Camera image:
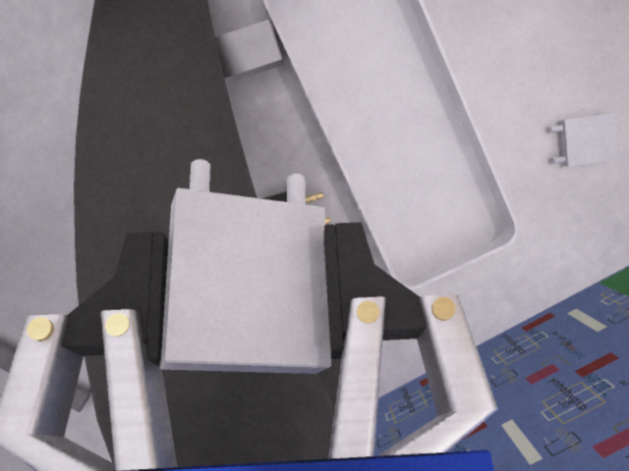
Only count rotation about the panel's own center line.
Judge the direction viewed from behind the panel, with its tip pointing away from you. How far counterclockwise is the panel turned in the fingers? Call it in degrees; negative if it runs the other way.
-20

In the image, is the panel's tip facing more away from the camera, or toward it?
away

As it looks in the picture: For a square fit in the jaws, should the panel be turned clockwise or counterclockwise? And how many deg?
counterclockwise, 20°

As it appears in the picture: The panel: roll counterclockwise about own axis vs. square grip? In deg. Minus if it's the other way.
-20
